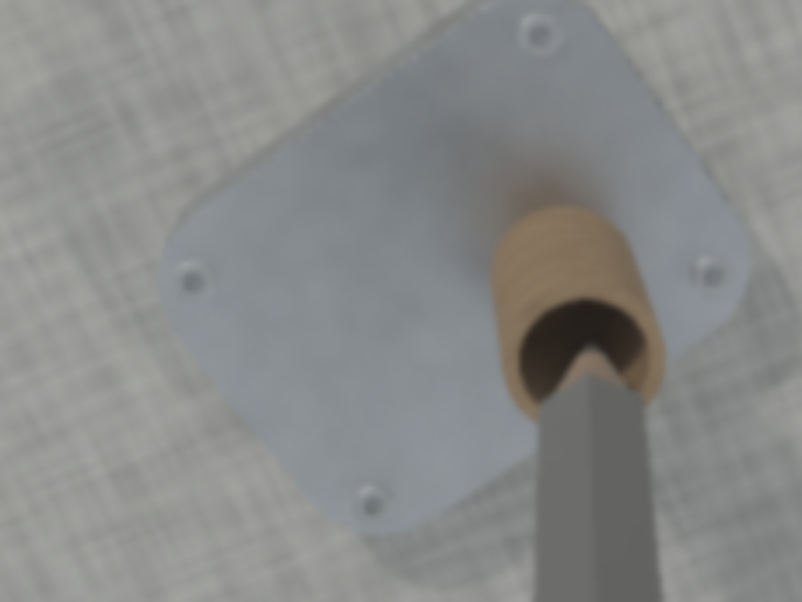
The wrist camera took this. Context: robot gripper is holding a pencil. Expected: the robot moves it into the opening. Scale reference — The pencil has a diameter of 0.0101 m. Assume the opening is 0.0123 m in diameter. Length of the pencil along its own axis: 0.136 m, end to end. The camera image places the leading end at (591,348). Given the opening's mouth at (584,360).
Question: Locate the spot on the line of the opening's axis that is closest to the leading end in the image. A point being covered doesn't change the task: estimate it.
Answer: (584,361)
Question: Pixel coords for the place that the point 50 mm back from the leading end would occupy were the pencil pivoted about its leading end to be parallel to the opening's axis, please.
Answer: (651,589)
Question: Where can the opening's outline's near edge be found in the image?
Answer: (569,300)
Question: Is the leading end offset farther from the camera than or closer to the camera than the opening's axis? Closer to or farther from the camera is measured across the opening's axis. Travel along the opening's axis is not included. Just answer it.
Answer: Closer
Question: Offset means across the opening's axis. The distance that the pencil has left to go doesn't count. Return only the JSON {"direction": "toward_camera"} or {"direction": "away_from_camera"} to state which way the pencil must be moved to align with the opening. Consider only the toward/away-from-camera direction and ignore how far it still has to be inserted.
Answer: {"direction": "away_from_camera"}
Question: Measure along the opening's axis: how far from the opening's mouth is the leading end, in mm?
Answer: 0.2 mm
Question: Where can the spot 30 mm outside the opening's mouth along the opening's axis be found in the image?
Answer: (615,490)
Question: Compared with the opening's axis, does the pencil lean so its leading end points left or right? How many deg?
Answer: Right, 4 deg
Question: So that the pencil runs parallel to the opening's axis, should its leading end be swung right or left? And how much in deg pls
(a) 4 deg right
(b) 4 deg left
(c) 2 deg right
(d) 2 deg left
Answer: b
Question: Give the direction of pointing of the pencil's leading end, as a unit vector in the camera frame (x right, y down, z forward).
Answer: [0.06, -0.32, 0.94]
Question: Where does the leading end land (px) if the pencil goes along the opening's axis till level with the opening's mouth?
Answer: (590,348)
